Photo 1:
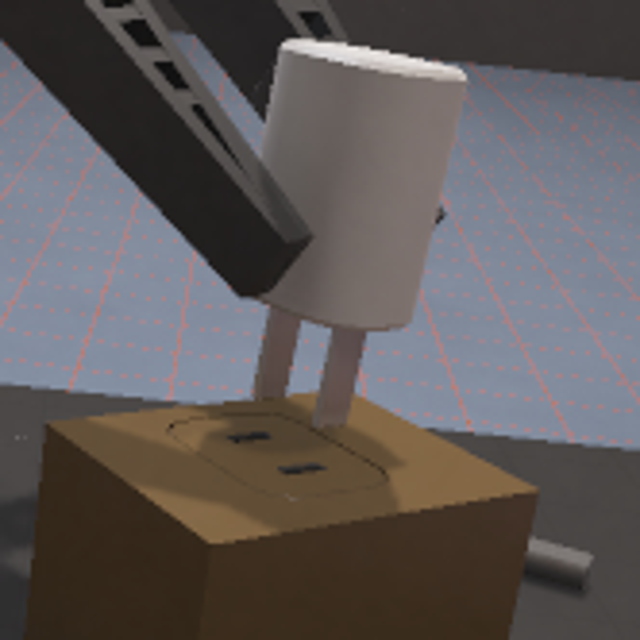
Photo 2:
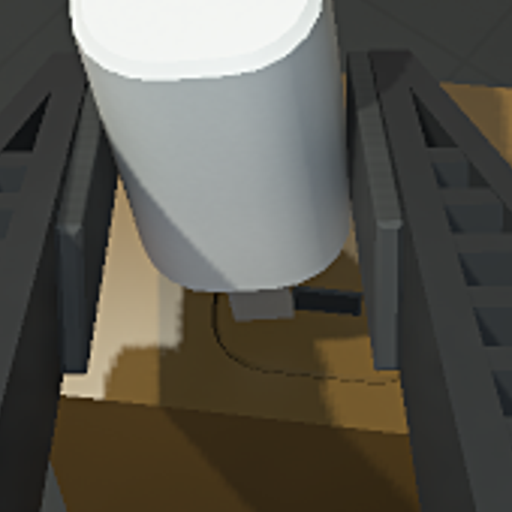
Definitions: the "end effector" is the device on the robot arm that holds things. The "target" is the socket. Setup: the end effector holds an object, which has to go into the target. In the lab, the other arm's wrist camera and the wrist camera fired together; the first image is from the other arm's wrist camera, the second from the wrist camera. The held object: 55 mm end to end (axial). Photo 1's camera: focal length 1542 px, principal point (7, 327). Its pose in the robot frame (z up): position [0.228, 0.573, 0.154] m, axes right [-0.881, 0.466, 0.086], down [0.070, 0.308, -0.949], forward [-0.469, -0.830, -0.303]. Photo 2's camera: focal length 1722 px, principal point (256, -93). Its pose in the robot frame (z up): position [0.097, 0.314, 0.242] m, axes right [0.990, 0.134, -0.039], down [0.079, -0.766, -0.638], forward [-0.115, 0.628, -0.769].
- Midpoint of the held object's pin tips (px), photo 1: (297, 411)
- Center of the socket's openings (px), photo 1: (275, 452)
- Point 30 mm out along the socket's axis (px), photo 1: (304, 259)
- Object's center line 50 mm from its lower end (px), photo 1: (367, 87)
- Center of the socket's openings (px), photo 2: (332, 248)
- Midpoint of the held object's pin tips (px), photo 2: (263, 260)
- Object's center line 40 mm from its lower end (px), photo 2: (217, 45)
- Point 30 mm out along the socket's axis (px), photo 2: (331, 100)
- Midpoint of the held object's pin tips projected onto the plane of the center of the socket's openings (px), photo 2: (265, 278)
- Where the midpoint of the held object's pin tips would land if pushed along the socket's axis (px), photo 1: (293, 436)
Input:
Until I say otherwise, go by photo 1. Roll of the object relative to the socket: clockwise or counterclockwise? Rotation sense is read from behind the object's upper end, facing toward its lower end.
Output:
Counterclockwise
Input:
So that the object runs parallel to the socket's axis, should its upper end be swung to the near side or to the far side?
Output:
Near side
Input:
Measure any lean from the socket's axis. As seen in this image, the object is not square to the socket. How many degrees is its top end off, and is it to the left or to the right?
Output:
3 degrees, to the right
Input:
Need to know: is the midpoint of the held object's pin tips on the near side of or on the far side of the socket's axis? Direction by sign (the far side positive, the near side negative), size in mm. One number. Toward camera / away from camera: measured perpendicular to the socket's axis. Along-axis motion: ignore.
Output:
8.0
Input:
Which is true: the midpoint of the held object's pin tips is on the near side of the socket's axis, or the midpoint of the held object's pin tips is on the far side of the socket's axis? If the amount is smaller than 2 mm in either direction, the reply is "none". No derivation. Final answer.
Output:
Far side
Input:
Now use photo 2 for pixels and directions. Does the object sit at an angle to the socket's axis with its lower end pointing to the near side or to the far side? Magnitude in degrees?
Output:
Near side, 1 degree
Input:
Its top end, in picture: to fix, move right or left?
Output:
right
